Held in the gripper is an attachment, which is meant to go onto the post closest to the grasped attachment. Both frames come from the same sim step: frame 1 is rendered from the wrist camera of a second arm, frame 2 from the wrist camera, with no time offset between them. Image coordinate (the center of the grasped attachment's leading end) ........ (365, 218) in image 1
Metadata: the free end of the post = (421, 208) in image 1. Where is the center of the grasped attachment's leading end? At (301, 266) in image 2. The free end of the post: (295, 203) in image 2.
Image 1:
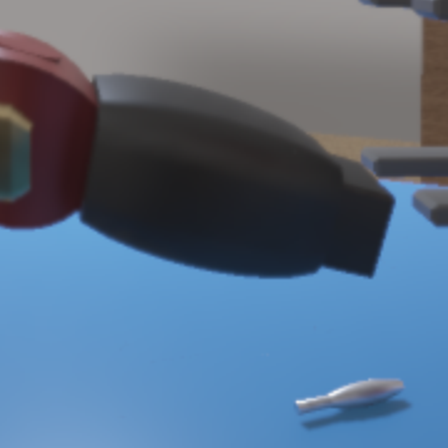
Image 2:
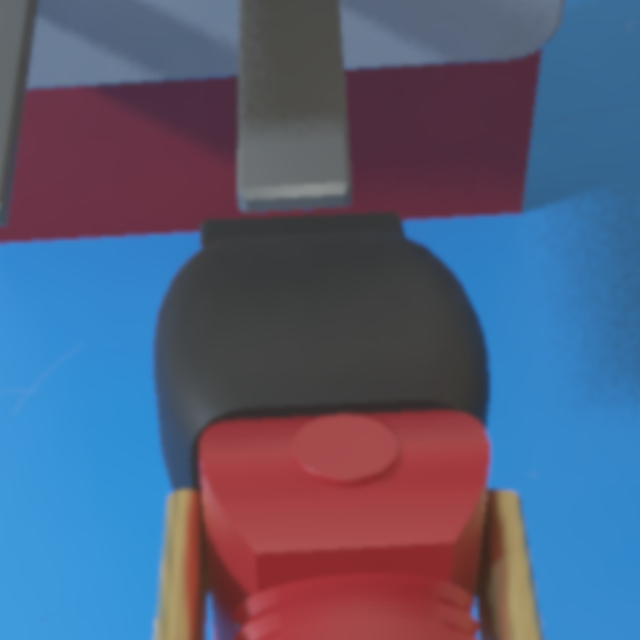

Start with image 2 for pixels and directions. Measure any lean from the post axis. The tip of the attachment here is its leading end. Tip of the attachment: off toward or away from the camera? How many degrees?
Away, 17°

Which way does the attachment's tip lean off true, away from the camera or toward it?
Away

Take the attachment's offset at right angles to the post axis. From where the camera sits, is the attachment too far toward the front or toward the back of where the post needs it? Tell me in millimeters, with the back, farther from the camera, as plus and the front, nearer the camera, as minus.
+1.3 mm

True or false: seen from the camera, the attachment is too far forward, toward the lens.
False

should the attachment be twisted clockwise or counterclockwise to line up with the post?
counterclockwise

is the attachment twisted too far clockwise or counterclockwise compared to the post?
clockwise

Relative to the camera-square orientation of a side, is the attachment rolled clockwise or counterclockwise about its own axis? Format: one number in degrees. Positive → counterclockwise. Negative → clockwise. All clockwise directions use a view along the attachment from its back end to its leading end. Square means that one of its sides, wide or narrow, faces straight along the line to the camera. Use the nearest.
-7

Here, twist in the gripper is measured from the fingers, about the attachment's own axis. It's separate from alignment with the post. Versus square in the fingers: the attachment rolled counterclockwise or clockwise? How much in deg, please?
1 degree counterclockwise
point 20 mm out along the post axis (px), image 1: (295, 211)
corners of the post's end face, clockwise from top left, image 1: (412, 194), (431, 209), (431, 222), (412, 206)
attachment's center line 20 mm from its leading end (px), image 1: (238, 185)
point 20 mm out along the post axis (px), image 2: (298, 329)
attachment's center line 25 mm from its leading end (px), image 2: (319, 385)
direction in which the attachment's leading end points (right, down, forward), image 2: [-0.07, -0.67, 0.74]
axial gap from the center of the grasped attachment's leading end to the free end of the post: 9.2 mm
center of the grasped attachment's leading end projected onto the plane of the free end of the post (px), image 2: (299, 211)
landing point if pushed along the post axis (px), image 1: (422, 216)

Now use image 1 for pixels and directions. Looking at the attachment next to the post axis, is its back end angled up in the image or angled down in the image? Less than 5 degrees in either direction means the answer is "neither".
up

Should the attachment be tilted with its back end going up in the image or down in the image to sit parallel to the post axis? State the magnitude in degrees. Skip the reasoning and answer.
15 degrees down

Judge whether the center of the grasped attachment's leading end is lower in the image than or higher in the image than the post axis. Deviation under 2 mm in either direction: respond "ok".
ok

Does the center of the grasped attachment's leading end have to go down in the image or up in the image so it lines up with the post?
up
